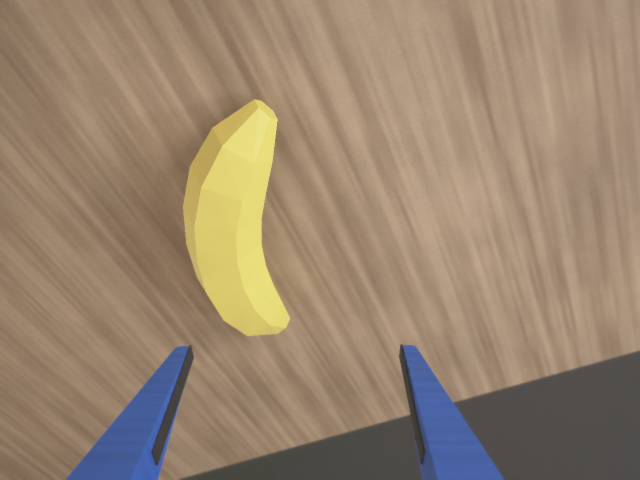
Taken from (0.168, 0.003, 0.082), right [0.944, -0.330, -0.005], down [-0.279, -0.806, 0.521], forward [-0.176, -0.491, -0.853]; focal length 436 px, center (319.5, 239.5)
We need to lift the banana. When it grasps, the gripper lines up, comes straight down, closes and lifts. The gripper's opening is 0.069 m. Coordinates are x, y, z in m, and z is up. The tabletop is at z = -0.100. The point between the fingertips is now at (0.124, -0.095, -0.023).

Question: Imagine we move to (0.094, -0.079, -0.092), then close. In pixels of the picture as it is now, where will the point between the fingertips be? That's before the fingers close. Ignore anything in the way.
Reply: (230, 231)

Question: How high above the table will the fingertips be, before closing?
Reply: 0.008 m

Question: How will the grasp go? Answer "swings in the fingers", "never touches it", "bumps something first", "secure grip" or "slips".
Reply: secure grip

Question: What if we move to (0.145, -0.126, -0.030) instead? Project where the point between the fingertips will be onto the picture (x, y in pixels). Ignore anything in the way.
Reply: (378, 380)

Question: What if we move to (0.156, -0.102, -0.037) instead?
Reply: (389, 312)

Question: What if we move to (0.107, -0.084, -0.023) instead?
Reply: (234, 338)

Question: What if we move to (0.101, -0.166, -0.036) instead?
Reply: (305, 448)
